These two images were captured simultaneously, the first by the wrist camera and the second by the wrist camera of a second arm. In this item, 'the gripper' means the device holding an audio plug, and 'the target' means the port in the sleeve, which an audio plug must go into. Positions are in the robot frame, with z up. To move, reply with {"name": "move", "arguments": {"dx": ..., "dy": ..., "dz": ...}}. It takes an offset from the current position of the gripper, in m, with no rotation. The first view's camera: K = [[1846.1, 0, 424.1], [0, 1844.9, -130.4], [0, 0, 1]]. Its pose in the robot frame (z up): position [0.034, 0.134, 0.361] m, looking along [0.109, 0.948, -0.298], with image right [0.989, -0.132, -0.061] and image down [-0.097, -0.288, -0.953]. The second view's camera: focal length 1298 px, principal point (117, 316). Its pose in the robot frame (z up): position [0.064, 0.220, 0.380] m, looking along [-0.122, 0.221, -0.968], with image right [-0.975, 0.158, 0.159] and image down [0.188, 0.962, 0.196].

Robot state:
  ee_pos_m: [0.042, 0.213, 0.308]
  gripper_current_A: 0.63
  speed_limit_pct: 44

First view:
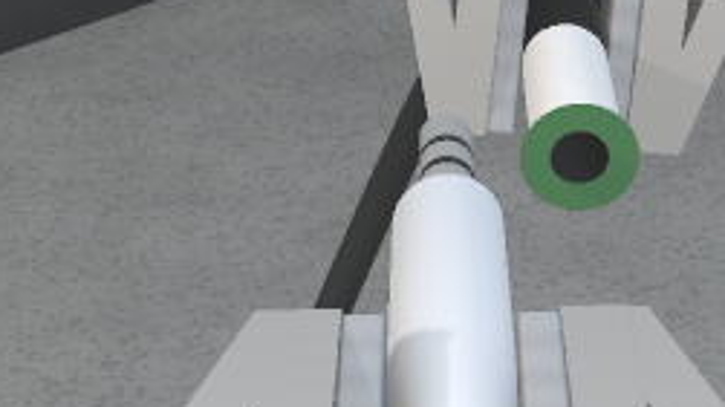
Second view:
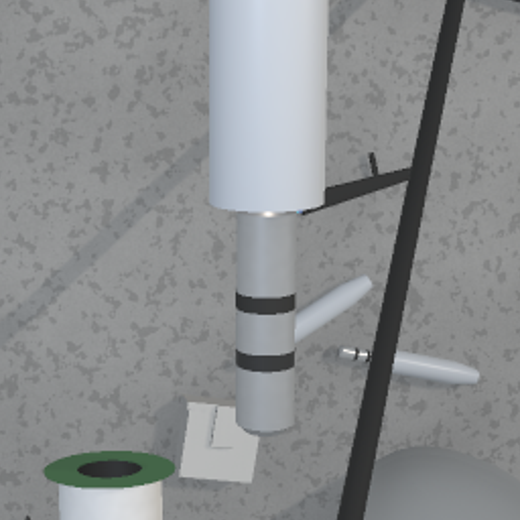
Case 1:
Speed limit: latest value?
44%
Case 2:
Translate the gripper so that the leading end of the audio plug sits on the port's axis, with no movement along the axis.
{"name": "move", "arguments": {"dx": 0.009, "dy": -0.001, "dz": -0.004}}
